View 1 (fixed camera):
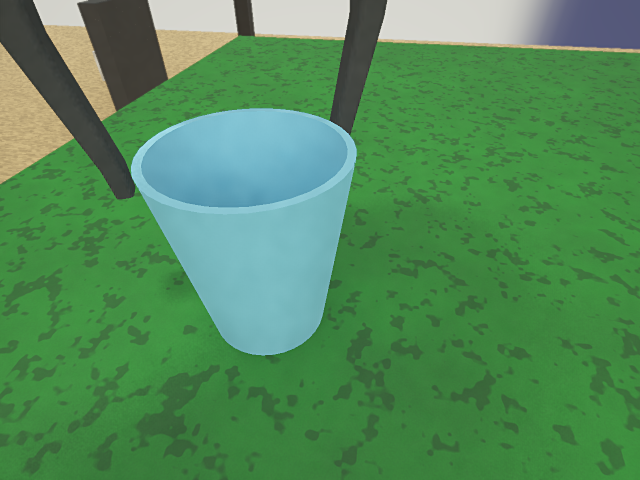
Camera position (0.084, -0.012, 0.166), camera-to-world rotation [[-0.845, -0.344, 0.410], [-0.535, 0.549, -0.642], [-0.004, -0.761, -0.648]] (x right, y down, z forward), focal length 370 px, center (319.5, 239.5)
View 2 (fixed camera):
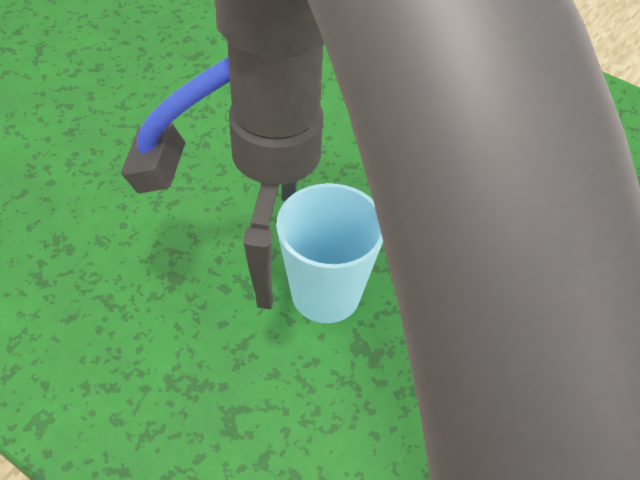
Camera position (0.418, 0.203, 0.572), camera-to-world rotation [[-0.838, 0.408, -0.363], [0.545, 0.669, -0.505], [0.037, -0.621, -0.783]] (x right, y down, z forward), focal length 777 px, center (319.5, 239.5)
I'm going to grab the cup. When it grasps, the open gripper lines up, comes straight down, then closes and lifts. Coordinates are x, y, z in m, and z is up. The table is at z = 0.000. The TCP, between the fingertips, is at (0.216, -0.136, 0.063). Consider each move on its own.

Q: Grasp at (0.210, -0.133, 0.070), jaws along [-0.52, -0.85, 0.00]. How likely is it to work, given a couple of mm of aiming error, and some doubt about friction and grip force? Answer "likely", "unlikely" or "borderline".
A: unlikely

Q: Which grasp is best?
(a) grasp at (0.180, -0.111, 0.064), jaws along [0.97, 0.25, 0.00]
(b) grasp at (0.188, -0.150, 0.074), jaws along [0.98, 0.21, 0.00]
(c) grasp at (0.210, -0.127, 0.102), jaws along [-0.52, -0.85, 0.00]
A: (a)

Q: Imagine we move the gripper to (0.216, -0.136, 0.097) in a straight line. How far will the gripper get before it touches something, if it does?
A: All the way

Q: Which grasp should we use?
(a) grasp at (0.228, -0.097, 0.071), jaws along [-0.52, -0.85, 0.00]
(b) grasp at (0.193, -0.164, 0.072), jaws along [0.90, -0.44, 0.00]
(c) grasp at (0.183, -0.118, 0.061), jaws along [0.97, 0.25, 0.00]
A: (c)

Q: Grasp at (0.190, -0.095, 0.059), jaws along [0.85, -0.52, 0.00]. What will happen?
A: It's held firmly, and lifts cleanly.

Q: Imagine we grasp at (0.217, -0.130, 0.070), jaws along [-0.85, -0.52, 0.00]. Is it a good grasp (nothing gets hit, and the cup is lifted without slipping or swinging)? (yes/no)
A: no

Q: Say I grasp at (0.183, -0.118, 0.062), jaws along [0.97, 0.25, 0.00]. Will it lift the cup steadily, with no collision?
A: Yes.

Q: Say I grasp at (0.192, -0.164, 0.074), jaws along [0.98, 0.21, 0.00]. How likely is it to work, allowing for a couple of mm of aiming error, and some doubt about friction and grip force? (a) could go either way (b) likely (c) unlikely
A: c

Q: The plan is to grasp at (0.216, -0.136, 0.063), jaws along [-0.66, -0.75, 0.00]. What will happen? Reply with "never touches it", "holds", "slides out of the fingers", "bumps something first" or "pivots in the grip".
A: slides out of the fingers

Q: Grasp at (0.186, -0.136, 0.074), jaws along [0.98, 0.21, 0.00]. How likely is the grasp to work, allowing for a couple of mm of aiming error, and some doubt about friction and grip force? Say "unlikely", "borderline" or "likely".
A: borderline

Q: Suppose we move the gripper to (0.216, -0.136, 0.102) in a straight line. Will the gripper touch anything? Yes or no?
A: No
